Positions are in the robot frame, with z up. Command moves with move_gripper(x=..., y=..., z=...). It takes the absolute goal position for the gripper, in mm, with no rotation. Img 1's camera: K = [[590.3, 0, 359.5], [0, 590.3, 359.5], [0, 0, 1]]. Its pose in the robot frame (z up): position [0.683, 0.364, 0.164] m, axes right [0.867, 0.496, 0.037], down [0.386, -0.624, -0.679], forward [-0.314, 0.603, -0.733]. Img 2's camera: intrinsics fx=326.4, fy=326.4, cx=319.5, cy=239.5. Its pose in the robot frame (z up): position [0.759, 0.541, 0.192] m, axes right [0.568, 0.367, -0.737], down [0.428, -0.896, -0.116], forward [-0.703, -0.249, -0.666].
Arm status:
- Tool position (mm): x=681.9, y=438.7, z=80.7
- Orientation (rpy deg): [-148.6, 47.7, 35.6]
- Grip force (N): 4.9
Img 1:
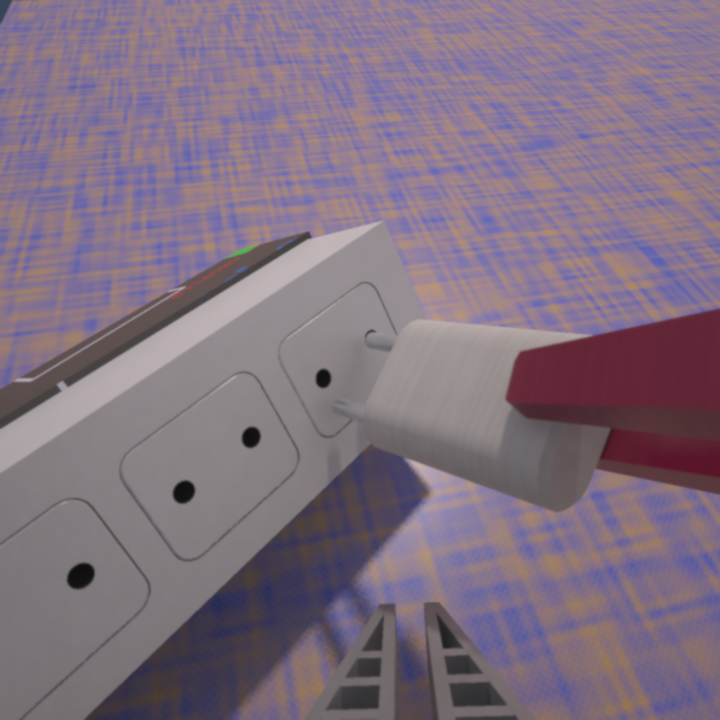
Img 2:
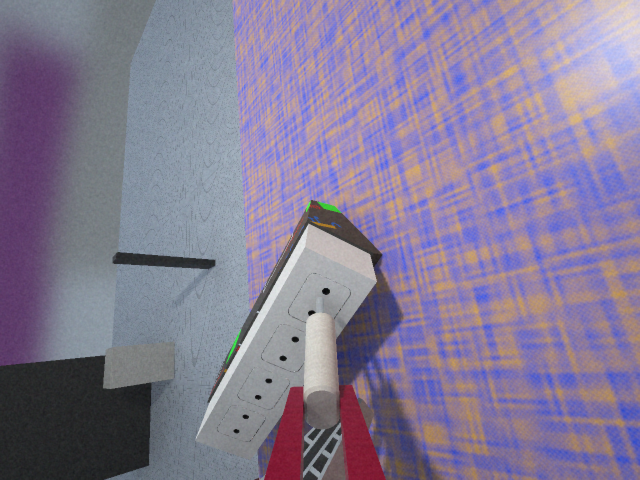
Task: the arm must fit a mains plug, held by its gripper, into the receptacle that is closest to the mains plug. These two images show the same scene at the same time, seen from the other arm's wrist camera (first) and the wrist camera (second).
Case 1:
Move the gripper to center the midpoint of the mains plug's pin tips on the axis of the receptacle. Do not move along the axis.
move_gripper(x=680.8, y=441.6, z=82.9)
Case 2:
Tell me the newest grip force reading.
4.9 N
